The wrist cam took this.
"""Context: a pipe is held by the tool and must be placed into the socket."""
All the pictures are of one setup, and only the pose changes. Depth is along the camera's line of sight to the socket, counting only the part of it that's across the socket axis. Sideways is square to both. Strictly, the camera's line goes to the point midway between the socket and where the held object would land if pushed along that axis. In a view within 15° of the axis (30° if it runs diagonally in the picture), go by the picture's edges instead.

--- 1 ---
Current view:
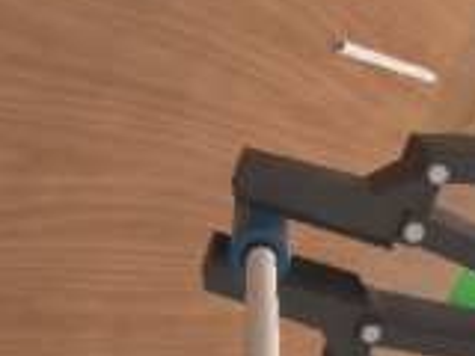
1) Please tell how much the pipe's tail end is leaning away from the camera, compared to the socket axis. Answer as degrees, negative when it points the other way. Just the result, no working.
0.0

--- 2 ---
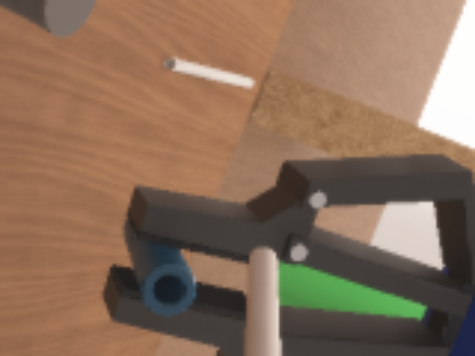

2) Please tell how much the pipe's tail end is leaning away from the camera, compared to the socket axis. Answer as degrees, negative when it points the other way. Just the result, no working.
-6.7

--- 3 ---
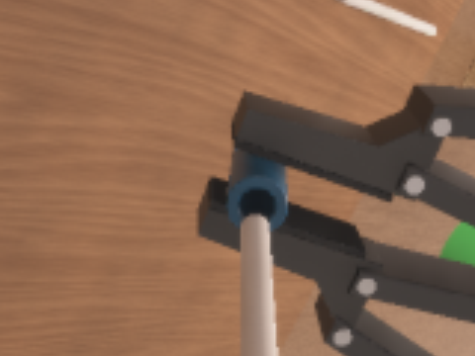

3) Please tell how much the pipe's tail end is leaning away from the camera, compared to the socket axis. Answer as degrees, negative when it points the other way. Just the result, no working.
3.9

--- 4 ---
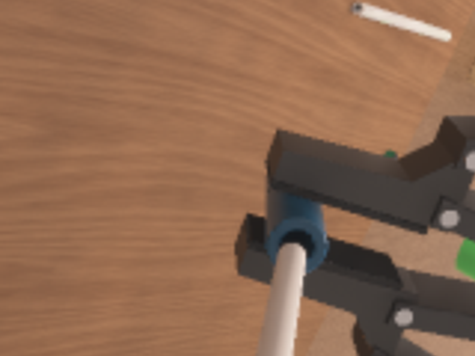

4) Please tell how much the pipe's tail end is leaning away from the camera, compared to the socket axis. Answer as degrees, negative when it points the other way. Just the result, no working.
-3.2

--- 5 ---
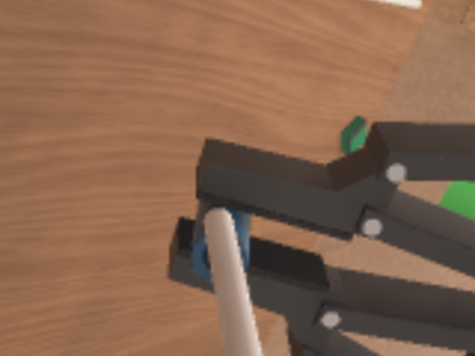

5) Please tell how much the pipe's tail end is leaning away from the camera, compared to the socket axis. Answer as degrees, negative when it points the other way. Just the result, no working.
0.0

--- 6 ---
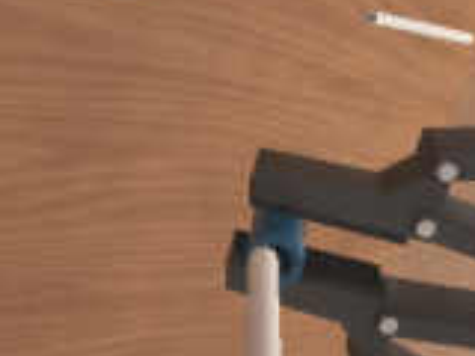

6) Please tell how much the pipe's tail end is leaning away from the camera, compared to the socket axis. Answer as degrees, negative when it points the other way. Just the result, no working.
-4.1

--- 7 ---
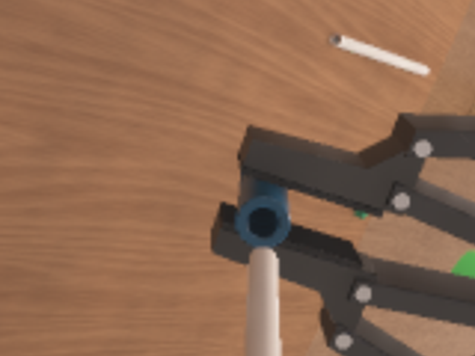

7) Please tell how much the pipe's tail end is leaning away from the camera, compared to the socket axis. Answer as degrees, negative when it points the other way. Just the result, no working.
0.0
